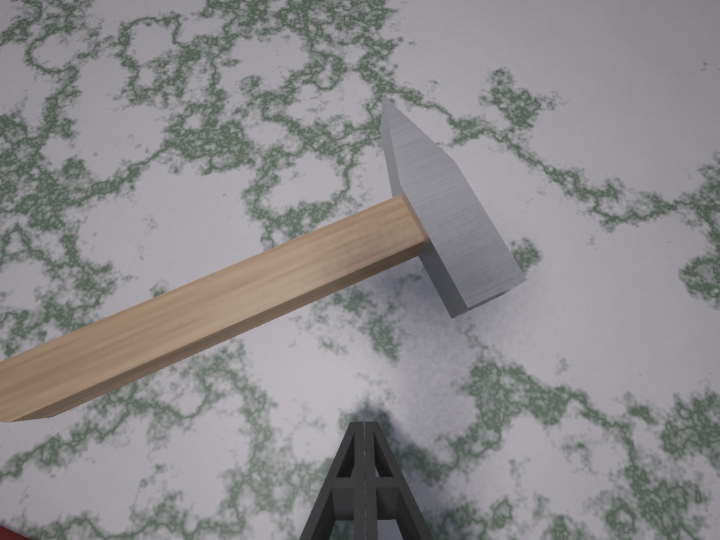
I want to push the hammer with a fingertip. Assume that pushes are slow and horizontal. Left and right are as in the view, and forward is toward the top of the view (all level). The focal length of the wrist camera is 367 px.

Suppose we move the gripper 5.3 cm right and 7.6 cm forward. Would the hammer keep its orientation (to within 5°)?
No

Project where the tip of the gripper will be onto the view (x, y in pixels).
(496, 228)

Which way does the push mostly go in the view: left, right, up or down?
up

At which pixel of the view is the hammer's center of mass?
(419, 227)

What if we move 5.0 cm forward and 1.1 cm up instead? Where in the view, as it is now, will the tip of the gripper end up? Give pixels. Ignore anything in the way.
(363, 285)

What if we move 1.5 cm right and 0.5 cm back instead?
(409, 452)
